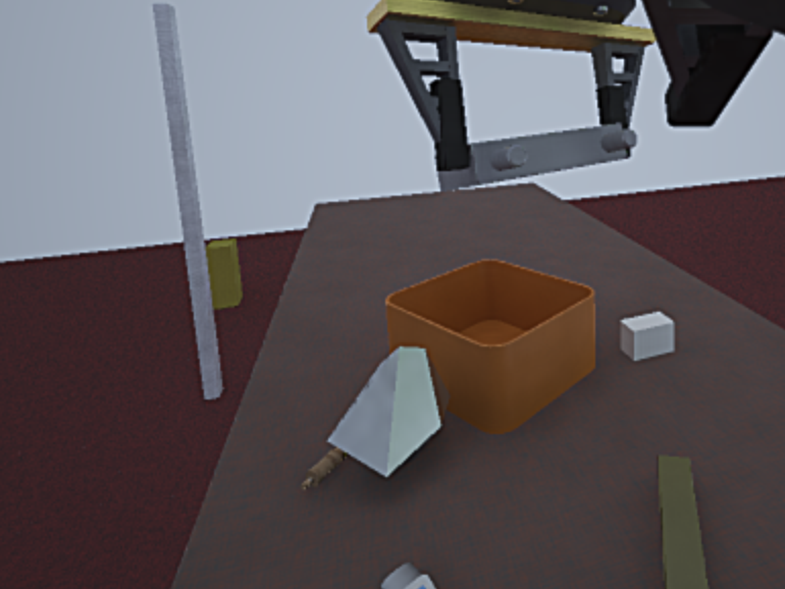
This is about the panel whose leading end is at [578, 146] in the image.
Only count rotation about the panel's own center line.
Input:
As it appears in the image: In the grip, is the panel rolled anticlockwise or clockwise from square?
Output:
Anticlockwise
